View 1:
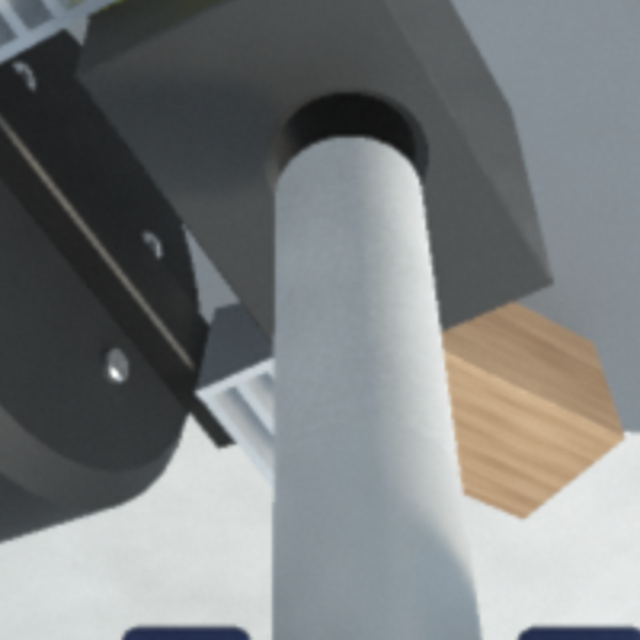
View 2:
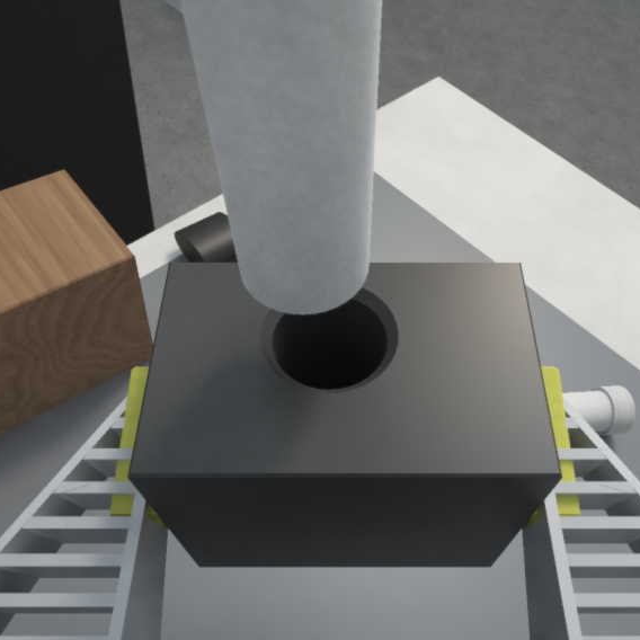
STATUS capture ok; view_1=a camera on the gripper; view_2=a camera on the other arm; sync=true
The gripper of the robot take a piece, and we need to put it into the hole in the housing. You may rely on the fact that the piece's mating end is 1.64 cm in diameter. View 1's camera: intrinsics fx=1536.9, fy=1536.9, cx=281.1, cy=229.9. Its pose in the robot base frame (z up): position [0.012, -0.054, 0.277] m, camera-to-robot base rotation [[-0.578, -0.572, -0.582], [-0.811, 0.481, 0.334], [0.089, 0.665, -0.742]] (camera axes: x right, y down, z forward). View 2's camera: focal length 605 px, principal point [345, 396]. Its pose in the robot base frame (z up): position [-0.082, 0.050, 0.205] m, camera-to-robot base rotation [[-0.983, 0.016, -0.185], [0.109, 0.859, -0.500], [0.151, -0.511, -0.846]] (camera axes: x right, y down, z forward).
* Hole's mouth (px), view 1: [346, 159]
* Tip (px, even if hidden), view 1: [347, 194]
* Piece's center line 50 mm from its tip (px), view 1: [368, 514]
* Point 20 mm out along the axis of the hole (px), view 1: [352, 256]
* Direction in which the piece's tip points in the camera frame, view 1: [0.00, -0.57, 0.82]
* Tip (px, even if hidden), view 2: [304, 268]
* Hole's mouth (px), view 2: [329, 334]
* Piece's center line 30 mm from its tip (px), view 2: [284, 28]
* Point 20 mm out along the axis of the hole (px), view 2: [325, 232]
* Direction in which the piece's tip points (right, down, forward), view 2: [0.00, 0.50, 0.86]
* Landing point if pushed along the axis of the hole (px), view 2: [309, 326]
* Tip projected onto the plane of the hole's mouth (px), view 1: [344, 137]
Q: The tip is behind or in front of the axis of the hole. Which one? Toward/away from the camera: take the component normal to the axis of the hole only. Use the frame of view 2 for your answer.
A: Behind
